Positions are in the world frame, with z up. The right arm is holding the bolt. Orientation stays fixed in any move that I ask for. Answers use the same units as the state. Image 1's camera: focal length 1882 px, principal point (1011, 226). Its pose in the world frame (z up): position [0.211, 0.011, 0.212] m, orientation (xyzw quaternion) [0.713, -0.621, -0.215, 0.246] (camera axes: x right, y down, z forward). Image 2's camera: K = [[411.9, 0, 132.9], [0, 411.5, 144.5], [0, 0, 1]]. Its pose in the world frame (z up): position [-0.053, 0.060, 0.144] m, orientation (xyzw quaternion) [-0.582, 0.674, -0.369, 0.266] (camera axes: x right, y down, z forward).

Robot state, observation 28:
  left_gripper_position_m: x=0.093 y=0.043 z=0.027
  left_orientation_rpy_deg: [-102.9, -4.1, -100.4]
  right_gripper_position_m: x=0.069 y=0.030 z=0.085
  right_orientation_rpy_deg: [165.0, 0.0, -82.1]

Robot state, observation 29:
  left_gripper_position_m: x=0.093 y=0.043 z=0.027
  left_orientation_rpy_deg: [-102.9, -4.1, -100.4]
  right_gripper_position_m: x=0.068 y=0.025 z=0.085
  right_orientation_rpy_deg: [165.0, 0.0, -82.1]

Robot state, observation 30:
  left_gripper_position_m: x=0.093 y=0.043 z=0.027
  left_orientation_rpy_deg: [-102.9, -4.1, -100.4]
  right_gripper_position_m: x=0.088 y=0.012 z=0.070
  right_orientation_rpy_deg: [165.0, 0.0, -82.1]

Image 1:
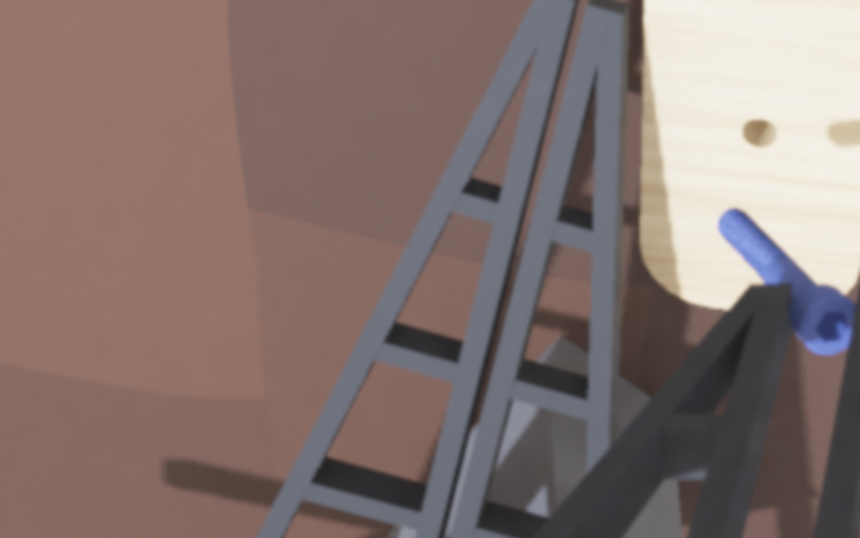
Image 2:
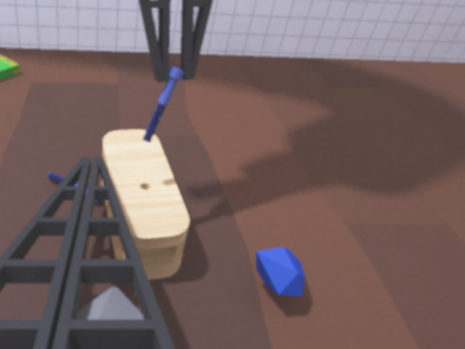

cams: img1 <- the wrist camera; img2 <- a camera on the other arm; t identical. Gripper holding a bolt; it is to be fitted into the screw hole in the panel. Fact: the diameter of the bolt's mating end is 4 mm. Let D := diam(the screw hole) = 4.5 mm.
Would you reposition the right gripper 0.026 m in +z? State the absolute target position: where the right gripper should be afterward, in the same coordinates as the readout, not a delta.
x=0.088 y=0.012 z=0.096
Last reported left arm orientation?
[-102.9, -4.1, -100.4]
